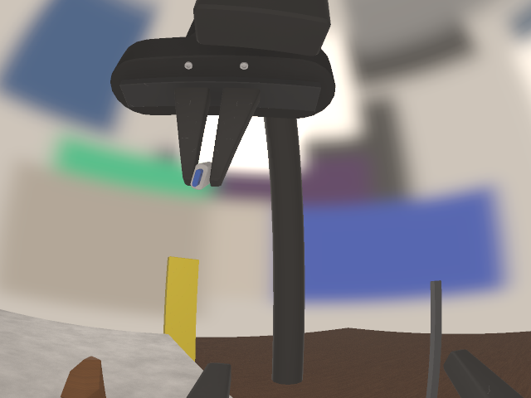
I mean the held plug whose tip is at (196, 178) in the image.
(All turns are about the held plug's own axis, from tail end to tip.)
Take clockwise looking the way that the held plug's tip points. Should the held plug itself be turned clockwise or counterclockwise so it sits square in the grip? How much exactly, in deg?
16 deg clockwise
